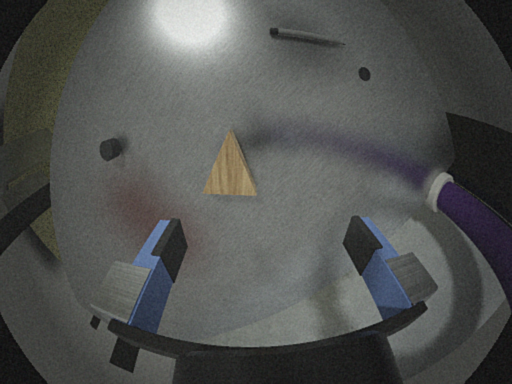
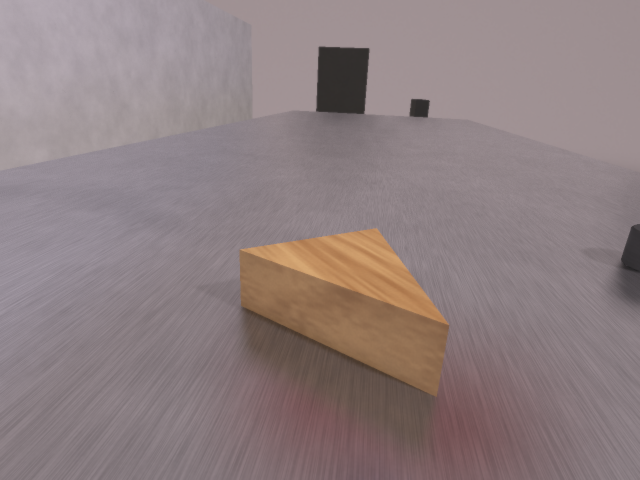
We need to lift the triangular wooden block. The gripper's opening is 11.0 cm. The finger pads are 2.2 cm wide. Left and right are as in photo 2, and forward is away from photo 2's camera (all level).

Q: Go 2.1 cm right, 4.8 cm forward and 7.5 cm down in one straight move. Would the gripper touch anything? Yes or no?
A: No
